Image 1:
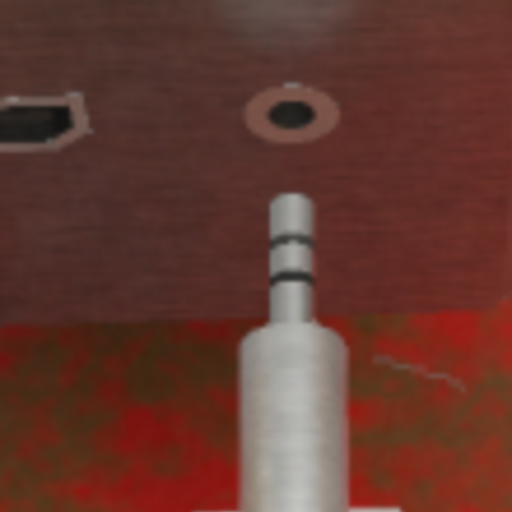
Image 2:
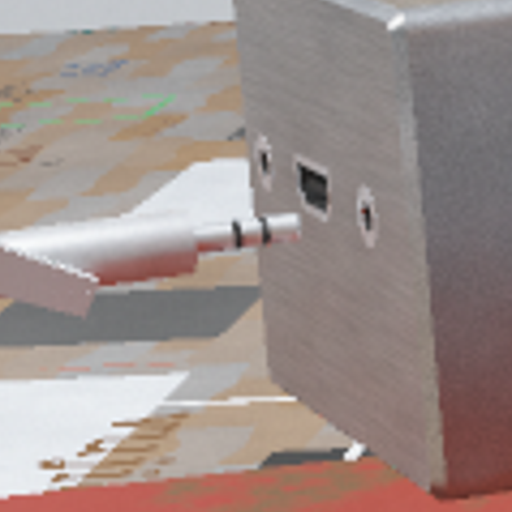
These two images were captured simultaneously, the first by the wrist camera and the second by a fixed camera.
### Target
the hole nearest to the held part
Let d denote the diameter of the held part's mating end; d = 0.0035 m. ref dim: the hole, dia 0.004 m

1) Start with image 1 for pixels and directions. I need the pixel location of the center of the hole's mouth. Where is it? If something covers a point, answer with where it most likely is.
(291, 114)

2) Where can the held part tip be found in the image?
(291, 201)

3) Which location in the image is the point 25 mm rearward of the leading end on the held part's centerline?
(294, 475)

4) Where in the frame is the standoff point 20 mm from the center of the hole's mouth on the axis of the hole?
(293, 320)

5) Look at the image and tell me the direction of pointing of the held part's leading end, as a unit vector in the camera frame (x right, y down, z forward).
[0.01, -0.85, 0.53]

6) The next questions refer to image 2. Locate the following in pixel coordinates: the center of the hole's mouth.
(367, 216)

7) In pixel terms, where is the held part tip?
(299, 226)

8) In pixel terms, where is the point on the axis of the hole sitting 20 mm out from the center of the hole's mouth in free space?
(210, 238)

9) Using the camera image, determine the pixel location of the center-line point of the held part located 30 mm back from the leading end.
(59, 258)

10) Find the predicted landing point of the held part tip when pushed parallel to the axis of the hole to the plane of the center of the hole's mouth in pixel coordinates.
(367, 216)

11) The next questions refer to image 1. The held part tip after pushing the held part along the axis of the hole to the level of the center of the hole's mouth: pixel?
(290, 114)

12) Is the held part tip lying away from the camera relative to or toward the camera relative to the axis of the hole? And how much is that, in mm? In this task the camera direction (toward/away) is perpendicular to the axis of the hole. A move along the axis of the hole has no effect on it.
0.0 mm

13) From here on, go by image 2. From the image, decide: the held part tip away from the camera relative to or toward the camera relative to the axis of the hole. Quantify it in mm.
0.0 mm
